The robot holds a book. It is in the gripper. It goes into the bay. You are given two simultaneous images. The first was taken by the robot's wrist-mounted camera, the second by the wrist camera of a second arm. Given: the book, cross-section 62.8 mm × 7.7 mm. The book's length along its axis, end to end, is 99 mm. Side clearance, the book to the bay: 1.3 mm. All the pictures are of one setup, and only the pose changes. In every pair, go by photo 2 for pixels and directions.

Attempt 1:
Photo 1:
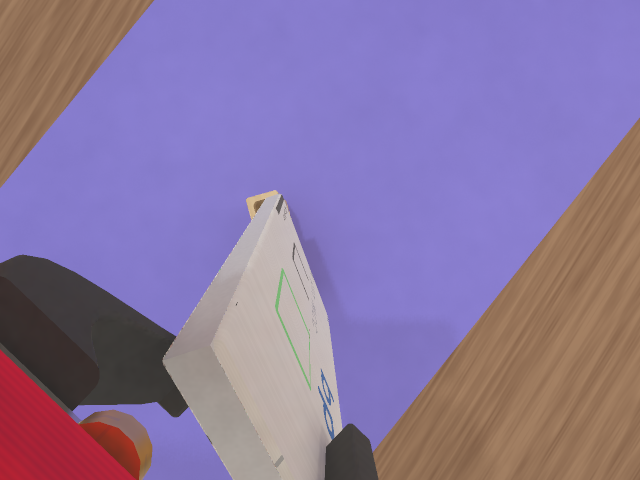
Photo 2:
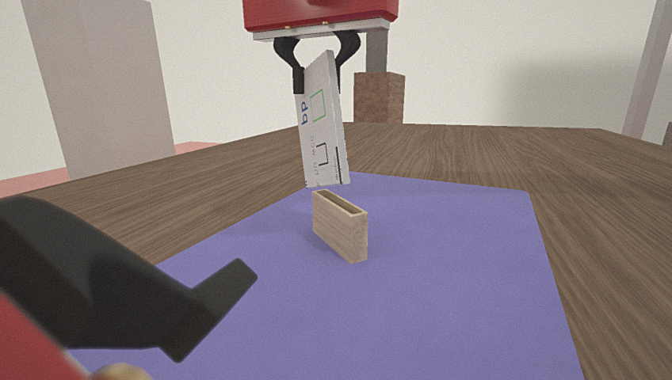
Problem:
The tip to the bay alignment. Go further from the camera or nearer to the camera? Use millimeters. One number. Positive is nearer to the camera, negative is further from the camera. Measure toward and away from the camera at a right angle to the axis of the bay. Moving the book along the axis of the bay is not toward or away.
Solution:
-4
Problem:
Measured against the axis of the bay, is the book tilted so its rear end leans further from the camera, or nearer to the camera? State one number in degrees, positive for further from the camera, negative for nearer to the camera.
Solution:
17
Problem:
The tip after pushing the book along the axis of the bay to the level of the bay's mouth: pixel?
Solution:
[326, 202]
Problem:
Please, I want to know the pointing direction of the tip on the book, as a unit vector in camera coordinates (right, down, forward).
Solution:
[0.13, 0.99, 0.02]

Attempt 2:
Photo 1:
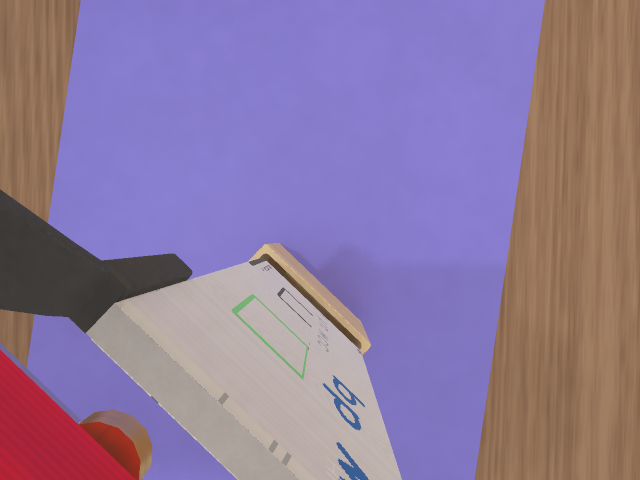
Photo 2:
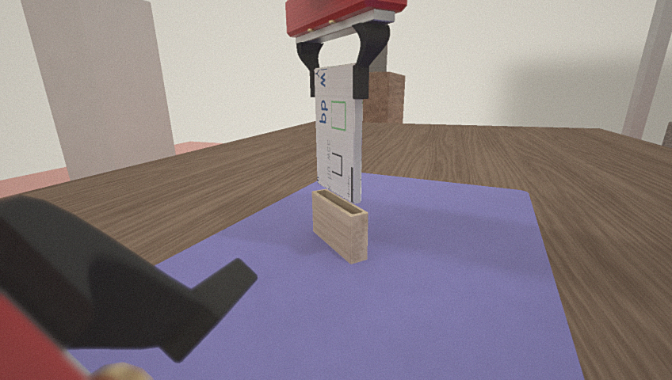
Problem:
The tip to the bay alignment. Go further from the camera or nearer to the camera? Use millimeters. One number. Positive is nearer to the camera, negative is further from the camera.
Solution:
0
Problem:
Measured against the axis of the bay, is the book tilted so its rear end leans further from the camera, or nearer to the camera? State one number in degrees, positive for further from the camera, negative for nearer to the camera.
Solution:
0
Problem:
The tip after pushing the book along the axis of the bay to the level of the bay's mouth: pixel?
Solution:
[337, 200]
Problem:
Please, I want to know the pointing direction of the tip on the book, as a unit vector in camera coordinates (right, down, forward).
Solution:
[0.01, 0.95, 0.31]
